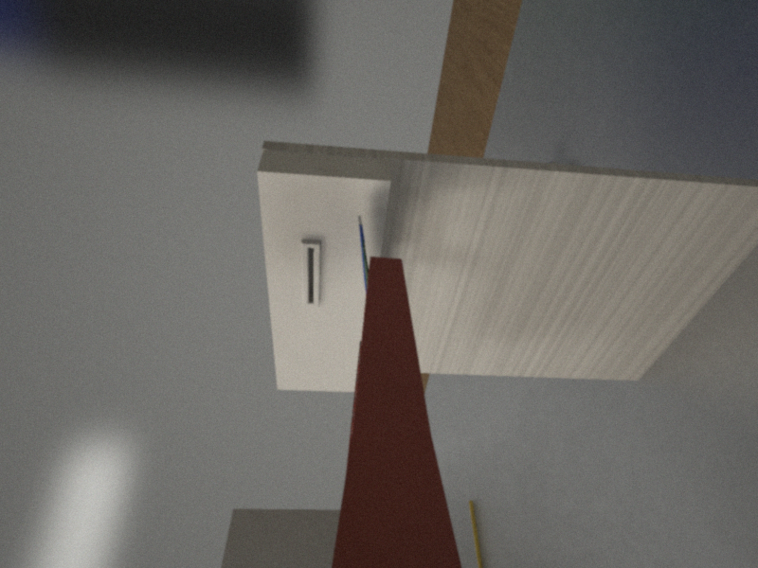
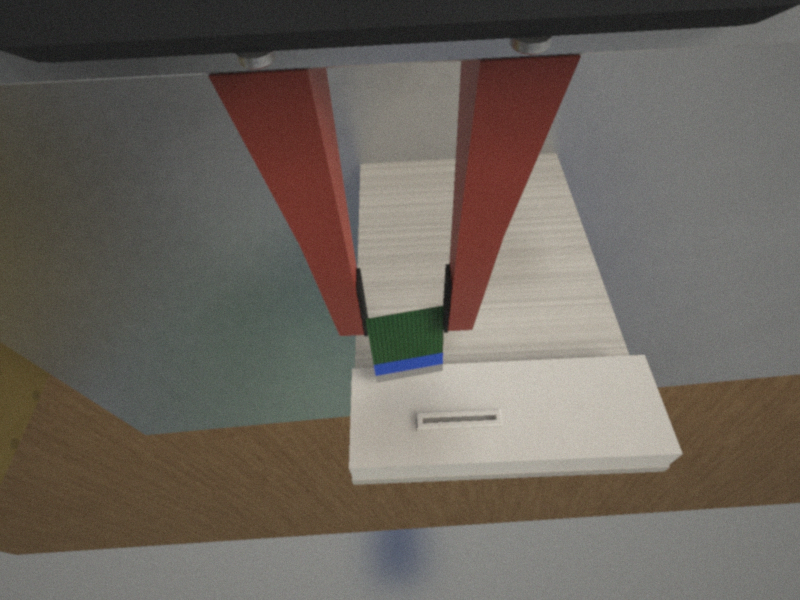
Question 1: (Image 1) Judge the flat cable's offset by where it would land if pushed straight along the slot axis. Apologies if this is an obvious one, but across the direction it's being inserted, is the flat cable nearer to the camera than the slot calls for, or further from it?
nearer
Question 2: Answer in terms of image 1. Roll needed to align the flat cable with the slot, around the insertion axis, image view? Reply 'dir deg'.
cw 8
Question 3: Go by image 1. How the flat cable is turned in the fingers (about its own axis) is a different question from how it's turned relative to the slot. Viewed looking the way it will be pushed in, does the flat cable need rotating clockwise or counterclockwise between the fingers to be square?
clockwise
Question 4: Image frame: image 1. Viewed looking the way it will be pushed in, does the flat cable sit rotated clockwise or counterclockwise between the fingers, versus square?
counterclockwise
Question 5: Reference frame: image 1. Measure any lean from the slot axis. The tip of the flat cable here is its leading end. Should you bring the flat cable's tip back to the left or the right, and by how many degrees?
The right, 5°
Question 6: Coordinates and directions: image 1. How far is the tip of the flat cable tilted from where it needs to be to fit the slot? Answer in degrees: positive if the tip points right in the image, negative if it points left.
-5°
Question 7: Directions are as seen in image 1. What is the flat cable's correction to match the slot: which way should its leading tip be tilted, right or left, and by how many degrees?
Right, 5 degrees
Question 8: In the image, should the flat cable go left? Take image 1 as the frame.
Yes
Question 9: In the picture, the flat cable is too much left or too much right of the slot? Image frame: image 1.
Too much right
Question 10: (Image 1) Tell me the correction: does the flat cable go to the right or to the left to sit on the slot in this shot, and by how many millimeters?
To the left, 14.3 millimeters
